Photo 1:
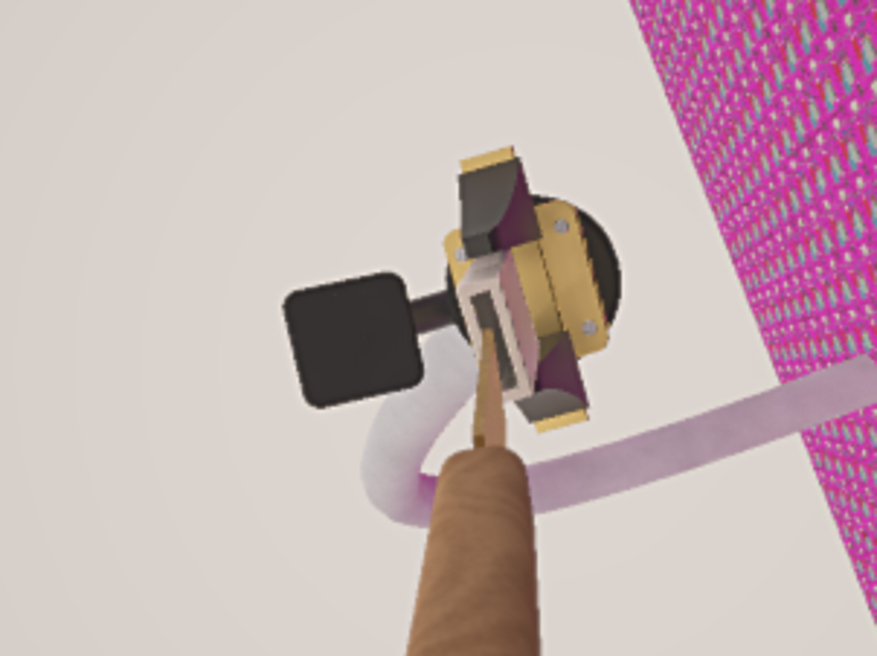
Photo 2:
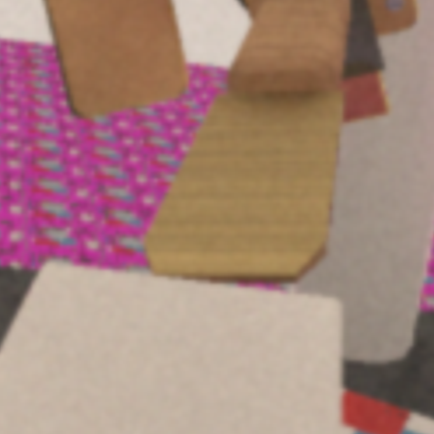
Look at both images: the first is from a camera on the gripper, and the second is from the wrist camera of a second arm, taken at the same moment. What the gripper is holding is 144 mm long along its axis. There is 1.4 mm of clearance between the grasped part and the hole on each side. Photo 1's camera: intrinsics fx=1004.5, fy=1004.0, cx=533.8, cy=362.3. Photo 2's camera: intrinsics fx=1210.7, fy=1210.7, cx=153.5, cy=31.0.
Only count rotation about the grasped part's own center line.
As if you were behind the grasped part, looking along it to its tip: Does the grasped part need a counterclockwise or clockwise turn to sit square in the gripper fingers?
clockwise
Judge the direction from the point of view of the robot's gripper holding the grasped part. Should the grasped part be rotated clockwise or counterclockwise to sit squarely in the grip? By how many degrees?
clockwise, 11.8°
